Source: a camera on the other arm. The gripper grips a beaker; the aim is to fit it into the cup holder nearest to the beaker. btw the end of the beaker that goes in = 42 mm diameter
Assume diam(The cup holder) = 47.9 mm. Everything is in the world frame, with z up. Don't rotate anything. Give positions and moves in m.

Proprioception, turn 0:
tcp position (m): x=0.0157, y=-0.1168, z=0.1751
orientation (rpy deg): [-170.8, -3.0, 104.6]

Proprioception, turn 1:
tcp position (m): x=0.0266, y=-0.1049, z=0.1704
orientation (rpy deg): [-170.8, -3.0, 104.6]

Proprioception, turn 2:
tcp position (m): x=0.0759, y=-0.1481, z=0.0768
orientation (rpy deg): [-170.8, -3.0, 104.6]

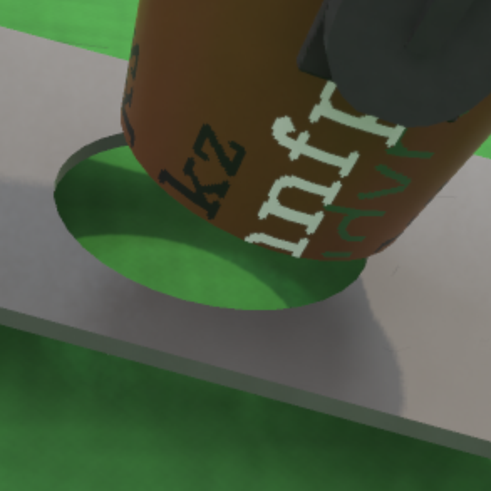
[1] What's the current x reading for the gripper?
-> 0.0759
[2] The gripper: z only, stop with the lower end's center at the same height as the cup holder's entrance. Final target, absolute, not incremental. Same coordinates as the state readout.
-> x=0.0759, y=-0.1481, z=0.0625
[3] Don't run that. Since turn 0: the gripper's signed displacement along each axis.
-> x=0.0602, y=-0.0313, z=-0.0983
